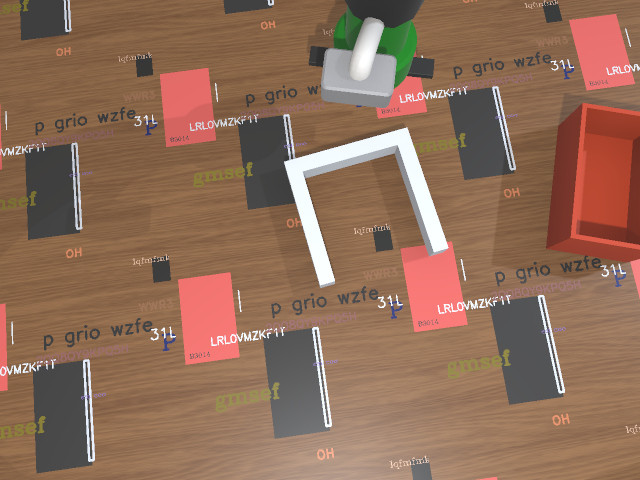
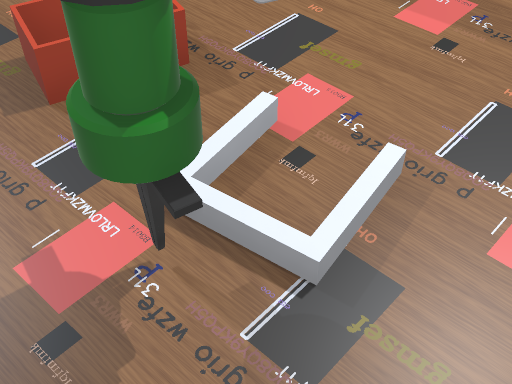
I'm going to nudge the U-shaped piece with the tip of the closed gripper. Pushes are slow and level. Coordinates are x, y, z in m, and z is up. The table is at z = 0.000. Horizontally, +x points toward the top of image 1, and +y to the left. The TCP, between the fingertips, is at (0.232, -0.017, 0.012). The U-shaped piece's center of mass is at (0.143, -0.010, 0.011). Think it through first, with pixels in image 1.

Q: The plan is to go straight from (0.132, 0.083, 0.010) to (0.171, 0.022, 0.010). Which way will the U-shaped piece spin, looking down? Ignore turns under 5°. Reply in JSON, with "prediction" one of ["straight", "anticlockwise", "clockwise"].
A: Center of mass: (359, 192)
Path: (260, 204) to (324, 165)
Looking along the push, its line passes 0.041 m left of the center of mass.
Pushing on the left turns it clockwise.
Answer: {"prediction": "clockwise"}
